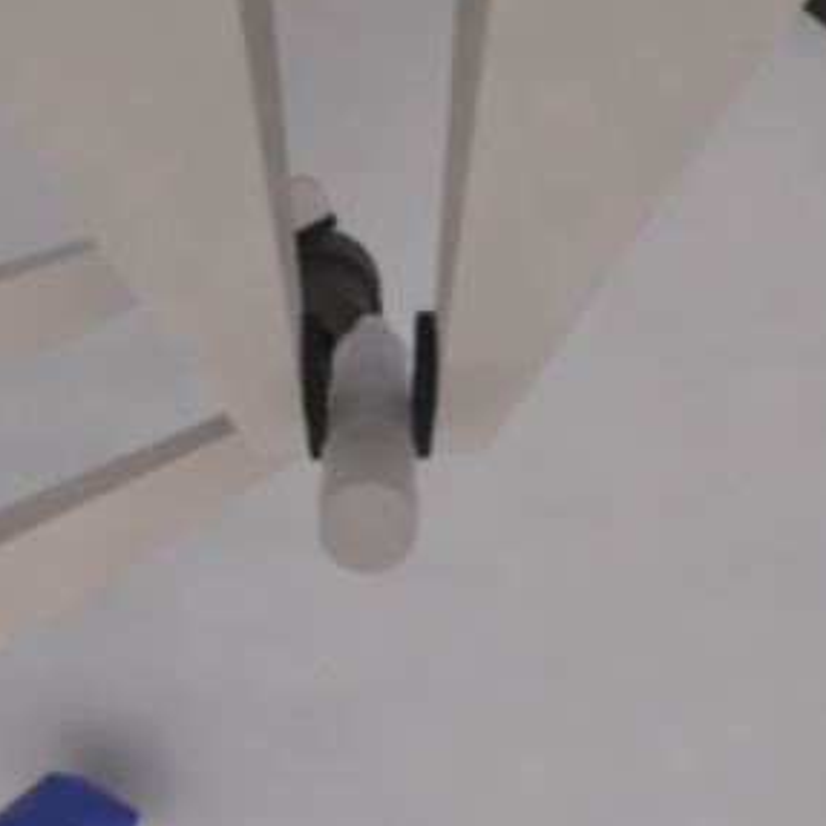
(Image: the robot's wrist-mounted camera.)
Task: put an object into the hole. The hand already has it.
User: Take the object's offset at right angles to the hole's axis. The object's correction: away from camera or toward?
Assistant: Away from the camera.
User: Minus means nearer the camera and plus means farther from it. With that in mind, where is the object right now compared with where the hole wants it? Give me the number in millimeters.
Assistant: -2 mm
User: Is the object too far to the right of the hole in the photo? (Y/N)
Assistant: Y
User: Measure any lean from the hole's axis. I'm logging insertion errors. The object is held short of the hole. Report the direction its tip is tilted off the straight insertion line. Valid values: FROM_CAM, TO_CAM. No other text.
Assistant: FROM_CAM
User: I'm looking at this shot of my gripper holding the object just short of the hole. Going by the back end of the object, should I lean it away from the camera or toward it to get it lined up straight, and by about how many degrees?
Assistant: Away from the camera, 2.3°
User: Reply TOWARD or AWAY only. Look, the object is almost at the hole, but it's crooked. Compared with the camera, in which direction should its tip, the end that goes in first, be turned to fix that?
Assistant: TOWARD
